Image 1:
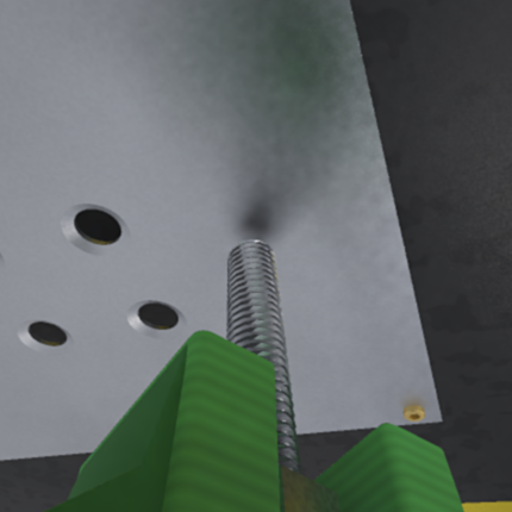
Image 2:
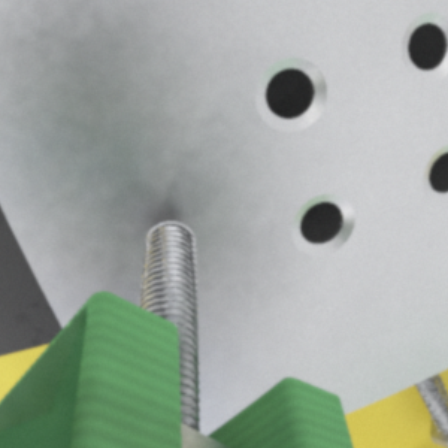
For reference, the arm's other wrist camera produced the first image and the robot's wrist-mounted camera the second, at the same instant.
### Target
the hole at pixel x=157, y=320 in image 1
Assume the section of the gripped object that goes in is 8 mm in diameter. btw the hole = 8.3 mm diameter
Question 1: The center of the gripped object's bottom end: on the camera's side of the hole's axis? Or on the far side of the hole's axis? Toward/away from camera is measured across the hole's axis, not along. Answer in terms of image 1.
Camera's side

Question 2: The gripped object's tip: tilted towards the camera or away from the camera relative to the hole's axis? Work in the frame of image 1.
Away

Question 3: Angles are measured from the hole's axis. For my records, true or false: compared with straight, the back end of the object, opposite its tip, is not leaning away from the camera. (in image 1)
True

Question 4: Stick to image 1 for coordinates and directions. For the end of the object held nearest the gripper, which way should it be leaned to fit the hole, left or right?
left

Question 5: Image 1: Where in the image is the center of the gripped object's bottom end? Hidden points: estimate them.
(251, 258)

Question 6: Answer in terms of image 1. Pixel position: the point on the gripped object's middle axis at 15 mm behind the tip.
(254, 324)

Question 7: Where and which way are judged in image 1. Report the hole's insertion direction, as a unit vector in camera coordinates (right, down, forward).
[0.08, -0.62, 0.78]

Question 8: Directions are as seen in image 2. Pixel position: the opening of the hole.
(292, 95)

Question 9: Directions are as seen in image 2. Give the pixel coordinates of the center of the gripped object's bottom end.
(171, 240)

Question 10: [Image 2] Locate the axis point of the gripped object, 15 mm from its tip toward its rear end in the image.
(168, 303)

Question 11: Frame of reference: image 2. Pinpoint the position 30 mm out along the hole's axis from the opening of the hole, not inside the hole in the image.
(379, 156)

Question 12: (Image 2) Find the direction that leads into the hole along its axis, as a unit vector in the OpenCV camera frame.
[-0.10, -0.32, 0.94]

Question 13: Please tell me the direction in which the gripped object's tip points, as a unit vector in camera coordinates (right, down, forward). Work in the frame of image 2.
[0.03, -0.44, 0.90]

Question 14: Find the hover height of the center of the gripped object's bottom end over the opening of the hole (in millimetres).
3.5 mm

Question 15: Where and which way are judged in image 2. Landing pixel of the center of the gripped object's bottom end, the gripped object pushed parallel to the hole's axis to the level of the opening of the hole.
(168, 230)

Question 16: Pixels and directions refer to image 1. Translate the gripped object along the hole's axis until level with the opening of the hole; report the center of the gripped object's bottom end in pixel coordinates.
(253, 243)

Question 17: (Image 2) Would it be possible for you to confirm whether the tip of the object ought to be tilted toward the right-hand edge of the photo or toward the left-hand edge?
It ought to be tilted toward the left-hand edge.

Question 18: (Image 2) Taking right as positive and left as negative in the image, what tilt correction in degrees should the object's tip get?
-8°

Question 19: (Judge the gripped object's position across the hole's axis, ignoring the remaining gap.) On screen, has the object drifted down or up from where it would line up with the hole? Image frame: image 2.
Down

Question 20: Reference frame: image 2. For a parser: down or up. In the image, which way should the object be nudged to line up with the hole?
up
